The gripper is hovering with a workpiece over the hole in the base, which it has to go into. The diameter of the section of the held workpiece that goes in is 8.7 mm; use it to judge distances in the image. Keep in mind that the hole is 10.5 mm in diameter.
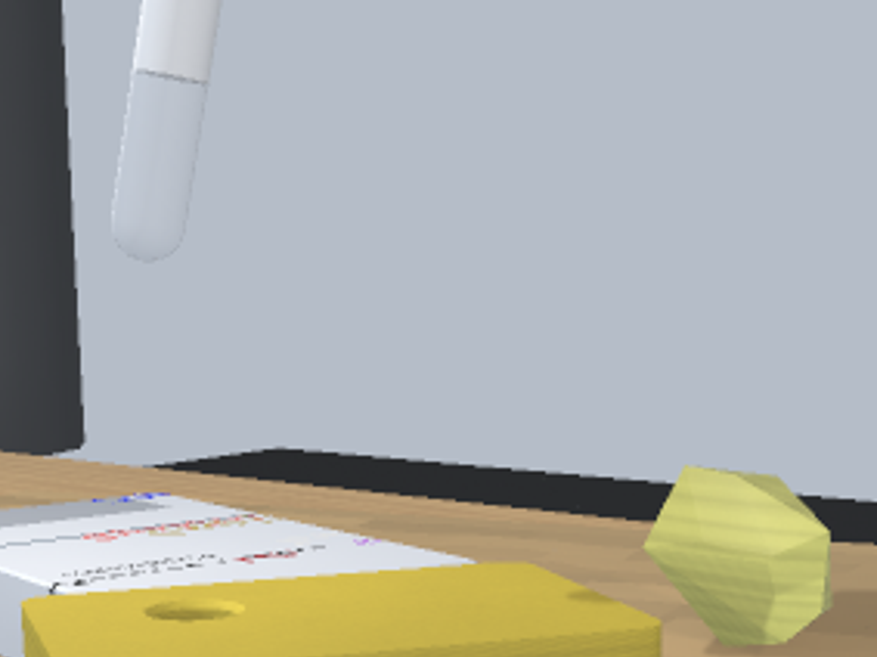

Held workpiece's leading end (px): (142, 260)
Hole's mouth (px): (194, 609)
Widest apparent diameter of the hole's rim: 86 px
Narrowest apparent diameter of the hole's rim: 18 px
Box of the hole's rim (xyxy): [151, 601, 237, 618]
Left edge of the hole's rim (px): (151, 611)
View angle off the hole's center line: 78°
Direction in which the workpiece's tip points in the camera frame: [-0.18, 0.95, 0.26]
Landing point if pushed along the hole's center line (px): (158, 609)
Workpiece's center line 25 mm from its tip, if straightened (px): (132, 32)

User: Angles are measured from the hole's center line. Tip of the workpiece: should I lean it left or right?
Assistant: Right.

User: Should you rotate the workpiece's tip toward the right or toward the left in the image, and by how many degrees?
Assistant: Toward the right, 11°

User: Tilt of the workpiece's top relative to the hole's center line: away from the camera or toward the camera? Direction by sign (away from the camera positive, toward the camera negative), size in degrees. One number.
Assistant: -2
